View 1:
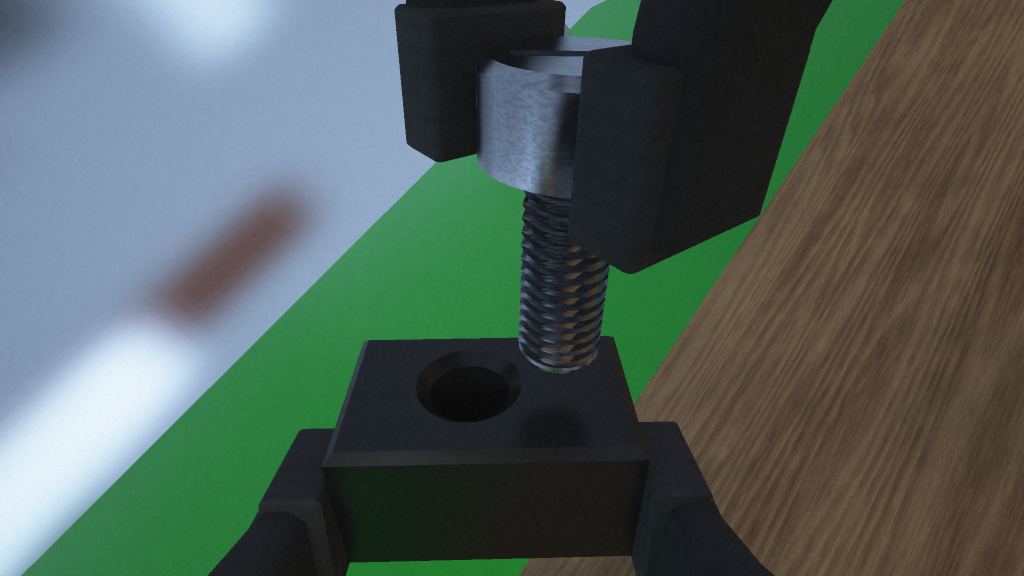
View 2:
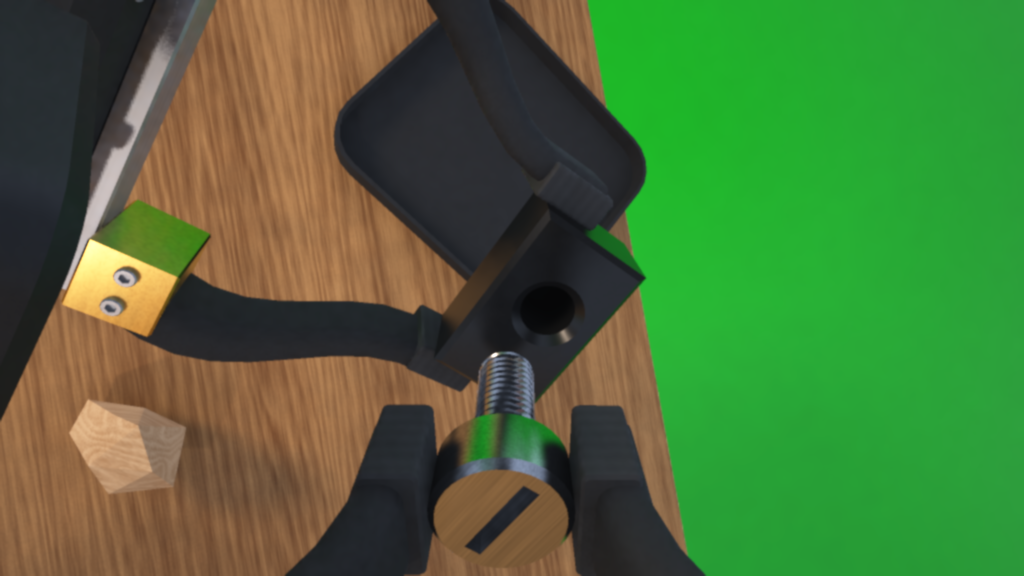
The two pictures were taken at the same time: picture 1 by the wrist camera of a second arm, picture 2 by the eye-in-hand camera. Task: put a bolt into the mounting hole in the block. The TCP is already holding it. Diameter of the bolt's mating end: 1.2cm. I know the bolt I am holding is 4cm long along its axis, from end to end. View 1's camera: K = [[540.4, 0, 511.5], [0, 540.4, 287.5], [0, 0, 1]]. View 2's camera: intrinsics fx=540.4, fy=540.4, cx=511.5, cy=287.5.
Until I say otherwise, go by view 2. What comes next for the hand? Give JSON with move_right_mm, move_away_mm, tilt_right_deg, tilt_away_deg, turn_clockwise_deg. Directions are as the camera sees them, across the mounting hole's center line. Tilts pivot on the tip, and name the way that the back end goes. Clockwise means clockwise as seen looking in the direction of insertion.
{"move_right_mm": 10.6, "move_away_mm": -8.7, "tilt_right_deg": 2, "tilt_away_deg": 0, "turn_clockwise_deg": 0}
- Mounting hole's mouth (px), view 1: (469, 383)
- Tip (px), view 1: (557, 347)
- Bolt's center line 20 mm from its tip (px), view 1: (568, 226)
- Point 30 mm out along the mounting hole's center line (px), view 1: (458, 208)
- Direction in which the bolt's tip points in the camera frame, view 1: [-0.02, 0.83, 0.56]
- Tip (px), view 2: (506, 372)
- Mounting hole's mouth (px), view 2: (548, 314)
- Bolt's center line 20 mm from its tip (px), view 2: (504, 432)
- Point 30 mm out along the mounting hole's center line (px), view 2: (563, 392)
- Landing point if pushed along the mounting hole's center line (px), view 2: (505, 352)
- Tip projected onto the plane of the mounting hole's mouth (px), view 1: (555, 391)
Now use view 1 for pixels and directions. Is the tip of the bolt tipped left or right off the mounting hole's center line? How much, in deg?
1° left
